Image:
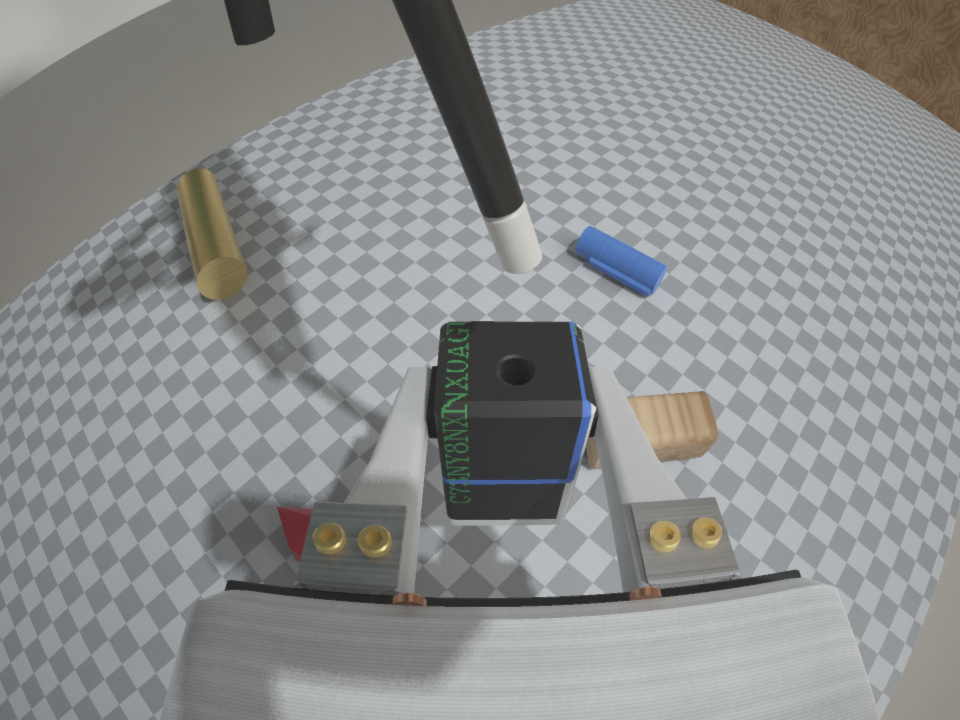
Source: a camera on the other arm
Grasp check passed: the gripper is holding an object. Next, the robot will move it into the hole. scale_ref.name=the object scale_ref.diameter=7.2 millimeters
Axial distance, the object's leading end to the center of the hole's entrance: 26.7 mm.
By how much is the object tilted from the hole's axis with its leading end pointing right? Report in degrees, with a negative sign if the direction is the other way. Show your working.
Leading end at (523, 264)
30 mm back along its center line: (465, 107)
If it were straight, that would be at (532, 96)
The difference has a component of 66.4 px left
At about 7.1 px/mm, that's 66.4 / 7.1 = 9.4 mm
Its rear end leans asin(9.4 / 30) = 18° that way, so its leading end points right
=> +18
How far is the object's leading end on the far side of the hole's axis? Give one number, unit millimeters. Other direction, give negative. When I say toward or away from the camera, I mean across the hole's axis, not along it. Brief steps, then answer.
Leading end at (523, 264), hole at (516, 369)
Gap along the axis ≈ 26.7 mm
Pushed straight in, it lands at (516, 369)
Its miss has a component of 0.1 px to the far side
Scale that way ≈ 3.54 px/mm
Offset = 0.1 / 3.54 = 0.0 mm
=> 0.0
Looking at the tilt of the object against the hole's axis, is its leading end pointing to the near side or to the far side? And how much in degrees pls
far side, 4°
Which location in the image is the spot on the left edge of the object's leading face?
(509, 266)
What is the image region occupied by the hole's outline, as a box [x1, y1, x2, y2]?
[498, 356, 535, 383]
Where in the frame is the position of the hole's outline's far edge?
(517, 356)
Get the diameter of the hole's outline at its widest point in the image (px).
37 px
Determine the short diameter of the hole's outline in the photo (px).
27 px
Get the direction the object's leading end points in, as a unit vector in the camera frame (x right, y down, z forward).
[0.32, 0.64, 0.70]
